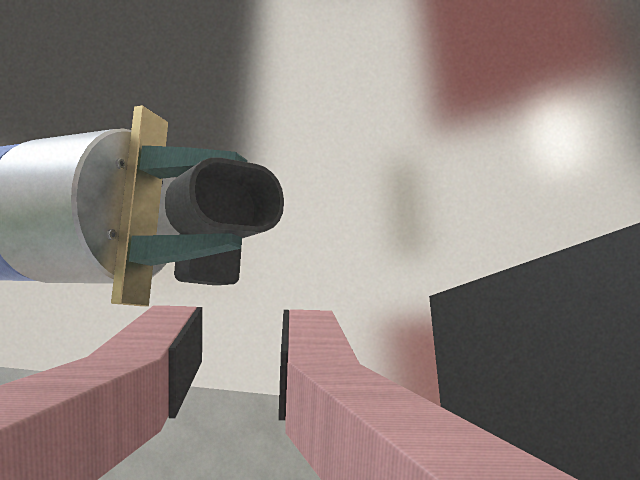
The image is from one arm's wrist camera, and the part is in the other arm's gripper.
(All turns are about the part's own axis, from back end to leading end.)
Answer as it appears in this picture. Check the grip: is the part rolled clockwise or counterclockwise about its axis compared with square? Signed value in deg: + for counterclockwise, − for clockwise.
+5
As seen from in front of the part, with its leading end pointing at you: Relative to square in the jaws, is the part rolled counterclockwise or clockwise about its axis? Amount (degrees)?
5 degrees counterclockwise
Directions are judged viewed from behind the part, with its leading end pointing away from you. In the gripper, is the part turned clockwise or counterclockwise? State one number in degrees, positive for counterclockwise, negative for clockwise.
-5
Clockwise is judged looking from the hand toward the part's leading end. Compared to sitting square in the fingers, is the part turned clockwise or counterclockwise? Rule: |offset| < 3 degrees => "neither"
Clockwise
